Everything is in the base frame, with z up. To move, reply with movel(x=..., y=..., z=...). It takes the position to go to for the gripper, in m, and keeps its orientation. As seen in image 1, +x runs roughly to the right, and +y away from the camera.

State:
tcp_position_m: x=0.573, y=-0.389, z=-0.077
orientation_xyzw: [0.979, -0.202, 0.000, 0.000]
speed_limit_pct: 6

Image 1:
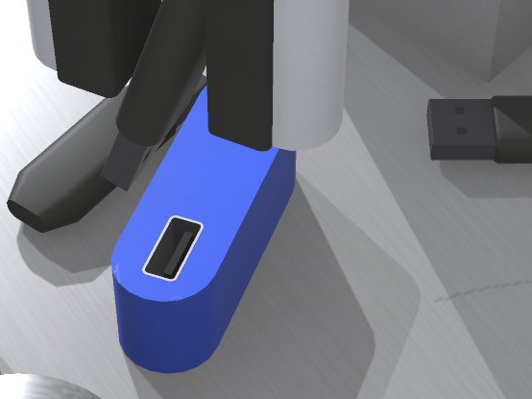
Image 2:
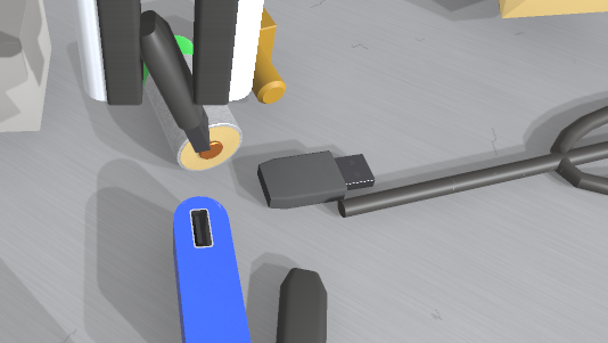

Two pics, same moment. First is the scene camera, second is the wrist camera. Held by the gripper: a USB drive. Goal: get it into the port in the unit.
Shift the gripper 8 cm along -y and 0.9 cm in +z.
movel(x=0.573, y=-0.469, z=-0.068)
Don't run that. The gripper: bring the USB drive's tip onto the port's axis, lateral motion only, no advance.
movel(x=0.577, y=-0.379, z=-0.077)
